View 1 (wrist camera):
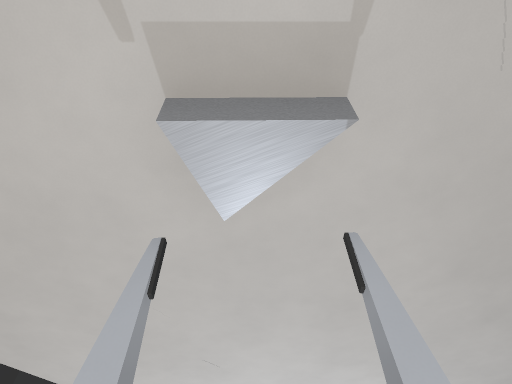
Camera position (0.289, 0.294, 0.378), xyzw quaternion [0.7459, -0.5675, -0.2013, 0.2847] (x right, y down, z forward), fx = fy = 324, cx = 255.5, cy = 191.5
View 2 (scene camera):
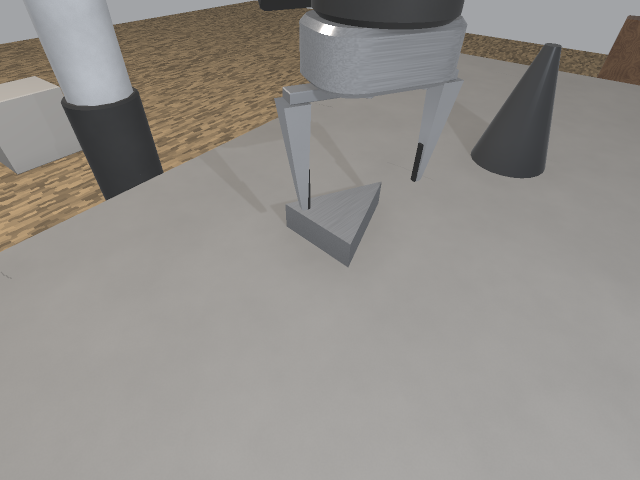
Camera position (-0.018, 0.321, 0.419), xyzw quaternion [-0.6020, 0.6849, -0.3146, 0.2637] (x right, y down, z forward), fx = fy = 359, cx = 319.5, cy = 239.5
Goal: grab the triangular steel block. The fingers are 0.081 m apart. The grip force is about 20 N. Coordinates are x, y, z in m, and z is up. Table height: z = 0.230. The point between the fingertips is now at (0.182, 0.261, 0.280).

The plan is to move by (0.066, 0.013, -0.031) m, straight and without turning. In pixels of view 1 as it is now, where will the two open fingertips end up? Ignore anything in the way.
(163, 67) and (369, 62)

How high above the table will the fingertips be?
0.019 m

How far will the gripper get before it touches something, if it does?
All the way

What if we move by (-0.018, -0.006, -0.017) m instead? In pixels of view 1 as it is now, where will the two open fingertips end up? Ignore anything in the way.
(181, 239) and (332, 234)

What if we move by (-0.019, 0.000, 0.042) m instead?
(141, 353) and (346, 347)

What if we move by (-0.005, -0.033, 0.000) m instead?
(233, 257) and (399, 252)

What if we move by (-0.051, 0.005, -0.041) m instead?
(161, 240) and (286, 237)

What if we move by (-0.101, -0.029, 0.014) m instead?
(192, 364) and (319, 361)

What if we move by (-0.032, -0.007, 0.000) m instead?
(172, 281) and (327, 276)

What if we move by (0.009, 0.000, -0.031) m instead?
(179, 181) and (337, 177)
